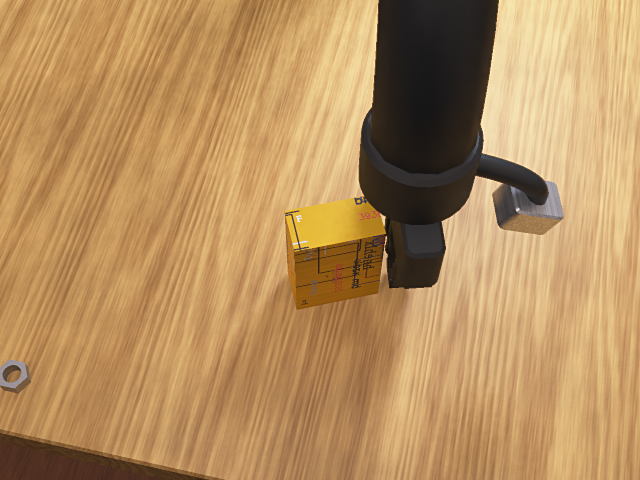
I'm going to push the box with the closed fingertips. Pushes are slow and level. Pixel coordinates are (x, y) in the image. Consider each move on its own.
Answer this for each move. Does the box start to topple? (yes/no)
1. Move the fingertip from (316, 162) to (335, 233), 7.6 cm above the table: yes
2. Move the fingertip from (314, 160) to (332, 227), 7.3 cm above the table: yes
